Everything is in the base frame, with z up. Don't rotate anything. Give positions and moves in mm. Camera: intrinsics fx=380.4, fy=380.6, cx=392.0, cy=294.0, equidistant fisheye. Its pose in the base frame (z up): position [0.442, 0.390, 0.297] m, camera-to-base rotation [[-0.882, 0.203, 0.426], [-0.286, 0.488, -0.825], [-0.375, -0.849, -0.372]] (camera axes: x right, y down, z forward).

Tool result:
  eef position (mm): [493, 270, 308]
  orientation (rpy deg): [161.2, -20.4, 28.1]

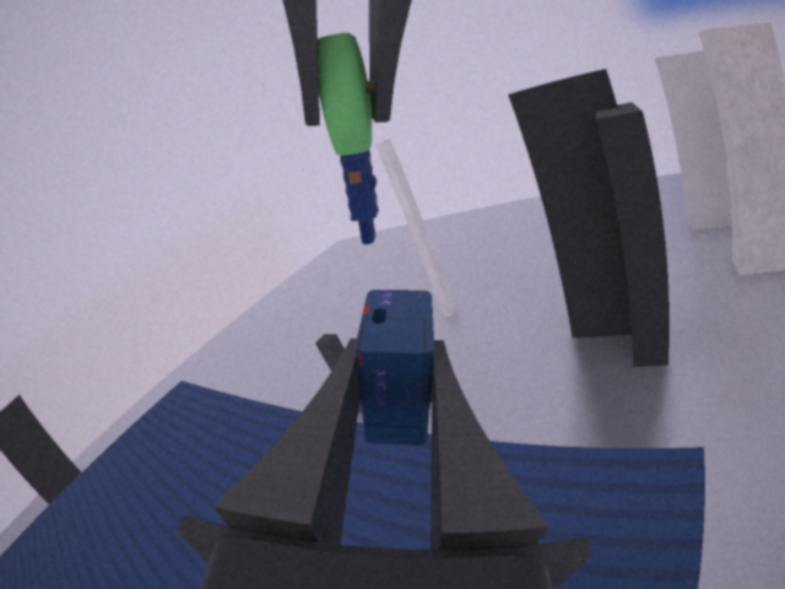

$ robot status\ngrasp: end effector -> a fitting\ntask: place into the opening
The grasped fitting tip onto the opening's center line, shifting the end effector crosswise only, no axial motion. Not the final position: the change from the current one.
[-4, 4, -2]
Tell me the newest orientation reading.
[161.2, -20.4, 28.1]
